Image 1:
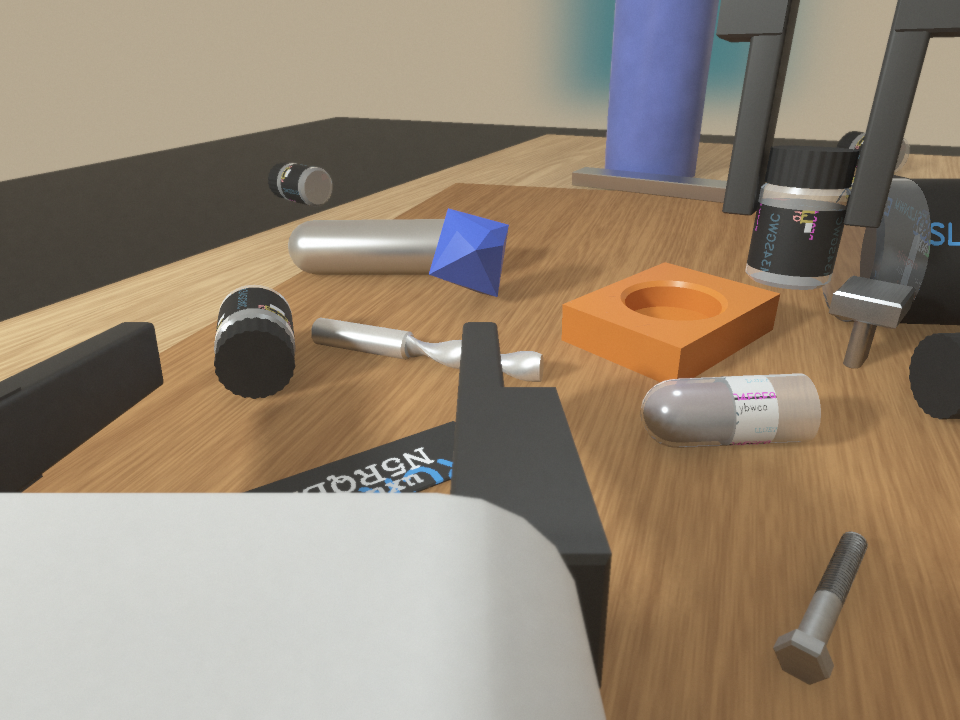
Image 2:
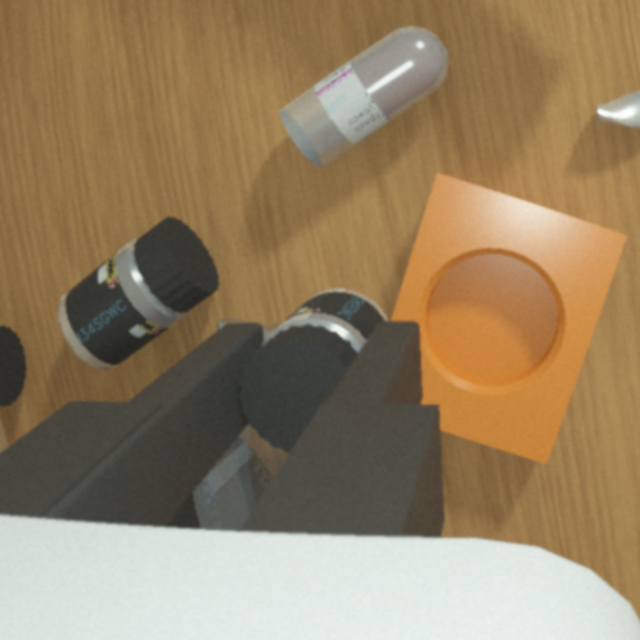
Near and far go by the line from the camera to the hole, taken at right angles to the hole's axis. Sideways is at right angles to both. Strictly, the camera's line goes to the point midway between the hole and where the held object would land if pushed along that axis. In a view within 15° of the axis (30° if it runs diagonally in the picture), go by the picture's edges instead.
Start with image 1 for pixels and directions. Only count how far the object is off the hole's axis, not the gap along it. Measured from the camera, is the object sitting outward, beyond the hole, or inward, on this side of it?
Inward
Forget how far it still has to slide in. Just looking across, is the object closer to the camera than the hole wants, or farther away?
closer
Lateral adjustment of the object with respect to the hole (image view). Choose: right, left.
Left
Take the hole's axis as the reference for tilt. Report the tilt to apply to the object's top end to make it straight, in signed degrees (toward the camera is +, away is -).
+6.0°
